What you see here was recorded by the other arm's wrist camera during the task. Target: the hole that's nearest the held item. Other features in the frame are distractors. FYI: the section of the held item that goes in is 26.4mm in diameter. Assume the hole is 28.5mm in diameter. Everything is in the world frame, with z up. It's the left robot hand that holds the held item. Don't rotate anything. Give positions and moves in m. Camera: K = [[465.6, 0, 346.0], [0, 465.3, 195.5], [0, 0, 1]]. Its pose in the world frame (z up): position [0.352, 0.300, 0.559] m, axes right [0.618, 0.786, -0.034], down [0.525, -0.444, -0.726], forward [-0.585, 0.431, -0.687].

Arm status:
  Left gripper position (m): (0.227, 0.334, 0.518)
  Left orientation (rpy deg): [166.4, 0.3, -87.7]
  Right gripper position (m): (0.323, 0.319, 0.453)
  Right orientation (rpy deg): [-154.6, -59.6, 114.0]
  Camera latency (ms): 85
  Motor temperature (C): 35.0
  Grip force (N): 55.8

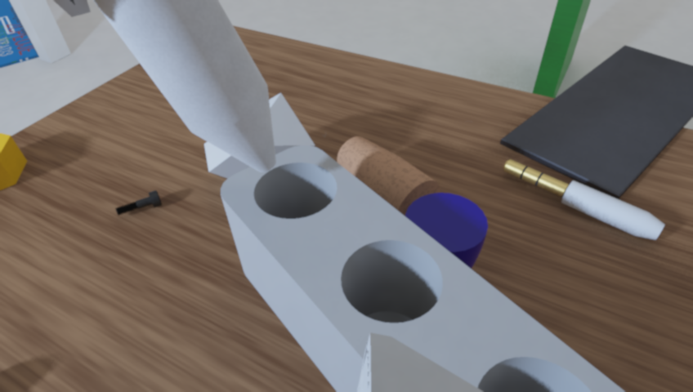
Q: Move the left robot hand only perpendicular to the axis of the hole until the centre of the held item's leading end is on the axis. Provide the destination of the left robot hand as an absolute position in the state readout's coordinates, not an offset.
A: (0.232, 0.340, 0.518)
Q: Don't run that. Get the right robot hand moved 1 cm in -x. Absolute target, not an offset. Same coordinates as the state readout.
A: (0.313, 0.319, 0.453)
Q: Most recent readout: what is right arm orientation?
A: [-154.6, -59.6, 114.0]
